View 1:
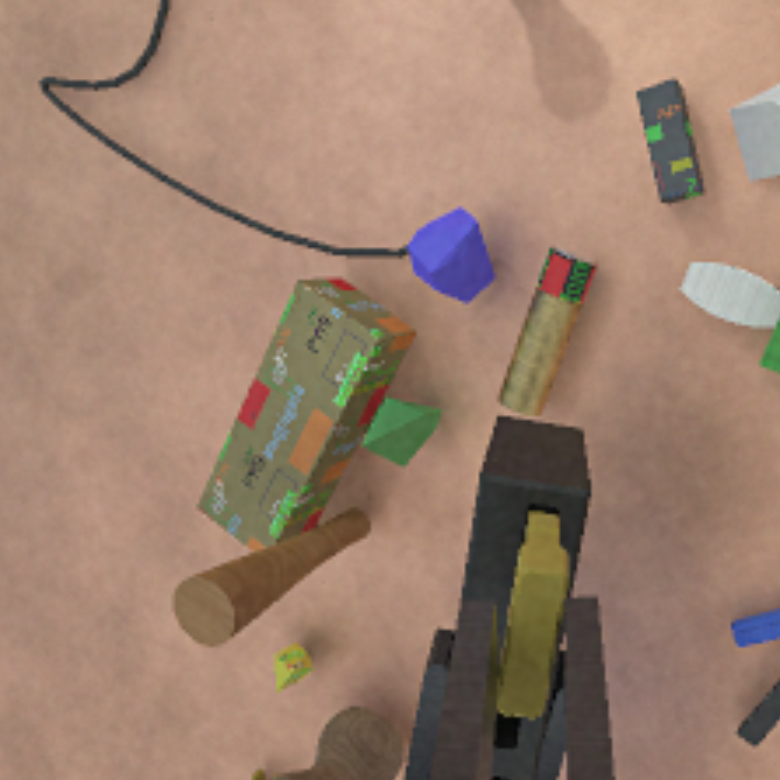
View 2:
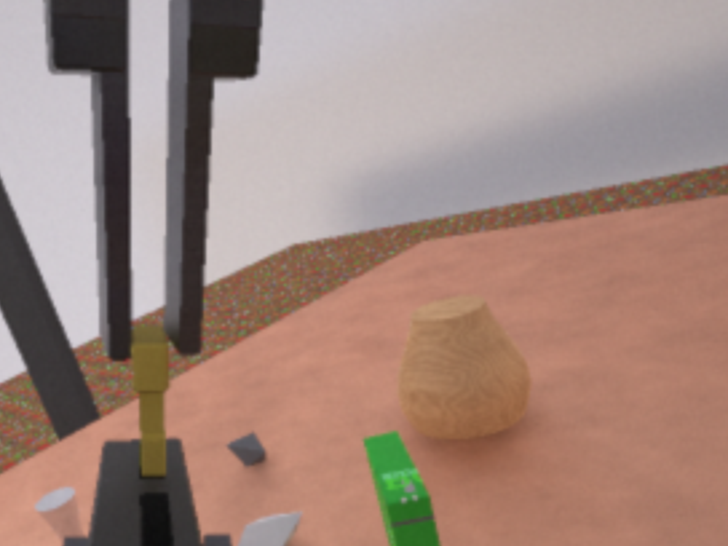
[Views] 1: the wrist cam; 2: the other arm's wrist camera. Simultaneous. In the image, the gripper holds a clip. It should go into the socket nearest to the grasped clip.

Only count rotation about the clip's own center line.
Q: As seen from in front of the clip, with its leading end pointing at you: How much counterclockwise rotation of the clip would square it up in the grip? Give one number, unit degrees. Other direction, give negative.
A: -11
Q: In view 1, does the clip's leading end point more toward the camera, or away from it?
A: away
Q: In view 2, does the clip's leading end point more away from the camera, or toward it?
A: away
